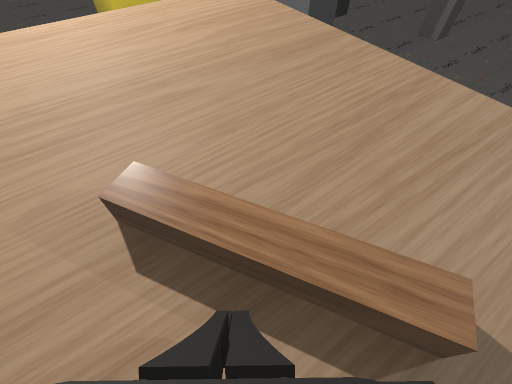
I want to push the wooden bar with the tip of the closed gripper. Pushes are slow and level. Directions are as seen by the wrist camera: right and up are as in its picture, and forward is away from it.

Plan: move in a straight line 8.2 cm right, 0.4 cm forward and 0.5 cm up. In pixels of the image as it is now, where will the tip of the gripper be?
[410, 305]

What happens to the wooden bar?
It slides, and turns counterclockwise by about 10° (seen from above).

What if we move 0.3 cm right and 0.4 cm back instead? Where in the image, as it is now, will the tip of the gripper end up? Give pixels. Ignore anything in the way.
[239, 323]
